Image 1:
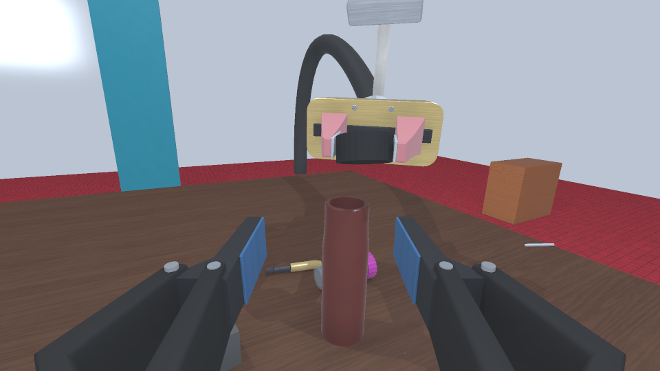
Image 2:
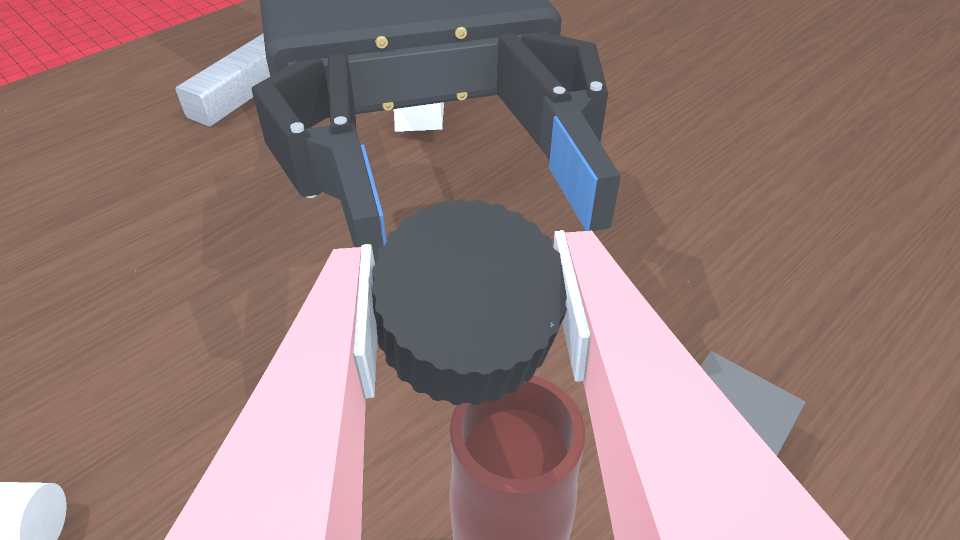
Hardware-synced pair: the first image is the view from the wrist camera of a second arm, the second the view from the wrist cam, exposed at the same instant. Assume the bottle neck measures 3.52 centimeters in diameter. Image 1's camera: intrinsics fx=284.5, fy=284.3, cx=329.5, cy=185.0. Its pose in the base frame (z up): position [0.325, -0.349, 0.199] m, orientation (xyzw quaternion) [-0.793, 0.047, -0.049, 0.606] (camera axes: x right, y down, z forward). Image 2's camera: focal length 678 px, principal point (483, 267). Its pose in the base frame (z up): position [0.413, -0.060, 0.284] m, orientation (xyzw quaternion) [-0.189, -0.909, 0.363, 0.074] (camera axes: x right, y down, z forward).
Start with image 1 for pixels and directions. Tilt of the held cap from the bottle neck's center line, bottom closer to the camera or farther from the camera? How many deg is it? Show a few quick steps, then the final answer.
If it were straight, the held cap would be seen about 80° from end-on
It's seen about 94° from end-on
Its top leans 94 - 80 = 14° farther from the camera, so its bottom points closer to the camera
=> 14 degrees closer

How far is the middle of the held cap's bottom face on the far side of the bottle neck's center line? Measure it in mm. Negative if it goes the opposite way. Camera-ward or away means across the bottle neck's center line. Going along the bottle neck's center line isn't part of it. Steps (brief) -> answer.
Image 1: bottom at (364, 162), bottle neck at (347, 202)
Image 2: bottom at (464, 319), bottle neck at (517, 427)
Let g be the gap along the axis, d the offset away from image 1's camera, and s the offset to the right in image 1
s ≈ 11.5 mm
In image 1 it looks 29.4 mm out along the axis: 0.95 g + 0.32 d - 0.01 s = 29.4
In image 2 it looks 23.1 mm out along the axis: 0.51 g - 0.83 d - 0.23 s = 23.1
Solving: g = 34.4 mm, d = -9.9 mm
=> -9.9

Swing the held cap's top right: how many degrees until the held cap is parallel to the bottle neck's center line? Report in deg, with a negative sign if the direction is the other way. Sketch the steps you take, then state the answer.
Bottom at (364, 162)
10 mm back along its center line: (364, 148)
If it were straight, that would be at (365, 148)
The difference has a component of 0.8 px left
At about 1.41 px/mm, that's 0.8 / 1.41 = 0.6 mm
Its top leans asin(0.6 / 10) = 3° that way, so its bottom points right
=> +3
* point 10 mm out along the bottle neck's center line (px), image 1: (347, 190)
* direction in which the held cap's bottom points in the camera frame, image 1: [0.01, 1.00, 0.00]
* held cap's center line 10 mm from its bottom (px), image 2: (468, 299)
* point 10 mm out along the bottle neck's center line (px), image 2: (518, 406)
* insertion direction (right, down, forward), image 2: [0.00, 0.69, 0.73]
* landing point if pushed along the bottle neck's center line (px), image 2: (467, 400)
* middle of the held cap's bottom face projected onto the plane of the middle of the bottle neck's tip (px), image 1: (362, 207)
